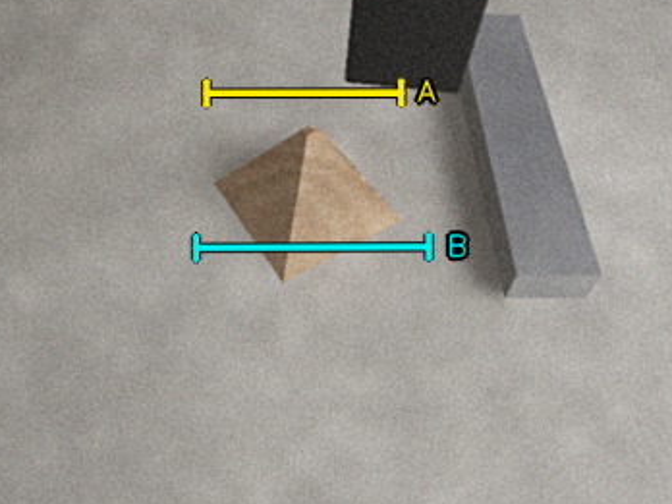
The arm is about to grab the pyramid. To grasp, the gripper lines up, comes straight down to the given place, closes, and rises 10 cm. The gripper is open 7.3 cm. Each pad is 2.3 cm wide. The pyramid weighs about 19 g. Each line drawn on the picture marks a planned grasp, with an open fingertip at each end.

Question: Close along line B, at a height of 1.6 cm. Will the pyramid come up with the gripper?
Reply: No
